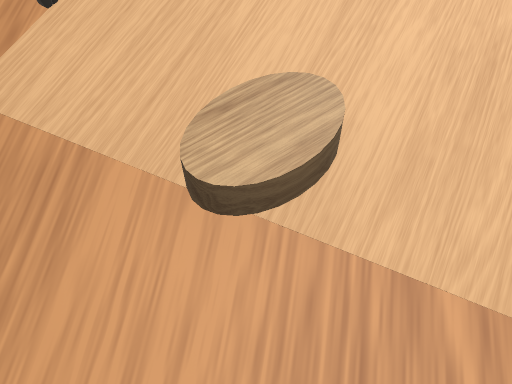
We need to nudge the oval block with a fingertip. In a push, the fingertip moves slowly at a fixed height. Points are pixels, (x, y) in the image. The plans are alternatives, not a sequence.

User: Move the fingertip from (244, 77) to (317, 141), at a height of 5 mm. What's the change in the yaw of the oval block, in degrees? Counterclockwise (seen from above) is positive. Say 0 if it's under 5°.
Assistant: -41

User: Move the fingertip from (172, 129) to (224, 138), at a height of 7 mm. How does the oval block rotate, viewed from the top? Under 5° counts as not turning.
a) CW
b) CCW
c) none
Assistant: c

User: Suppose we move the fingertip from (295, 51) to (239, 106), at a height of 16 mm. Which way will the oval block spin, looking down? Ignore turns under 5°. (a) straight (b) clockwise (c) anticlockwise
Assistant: c

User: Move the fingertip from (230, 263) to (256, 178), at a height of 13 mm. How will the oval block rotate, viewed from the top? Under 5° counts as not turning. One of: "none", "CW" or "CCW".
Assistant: none

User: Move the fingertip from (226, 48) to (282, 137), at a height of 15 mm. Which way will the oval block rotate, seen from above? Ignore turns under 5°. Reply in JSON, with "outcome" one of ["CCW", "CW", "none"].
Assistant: {"outcome": "CW"}

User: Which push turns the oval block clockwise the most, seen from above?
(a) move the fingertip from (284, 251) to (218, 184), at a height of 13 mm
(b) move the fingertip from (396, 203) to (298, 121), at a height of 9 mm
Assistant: (a)
